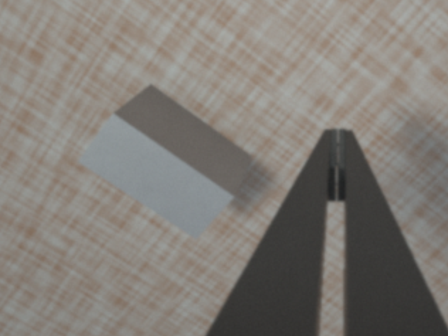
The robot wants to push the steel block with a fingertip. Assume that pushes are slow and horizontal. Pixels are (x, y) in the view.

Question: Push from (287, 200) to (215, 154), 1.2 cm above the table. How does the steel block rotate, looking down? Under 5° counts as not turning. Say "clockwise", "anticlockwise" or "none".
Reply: anticlockwise
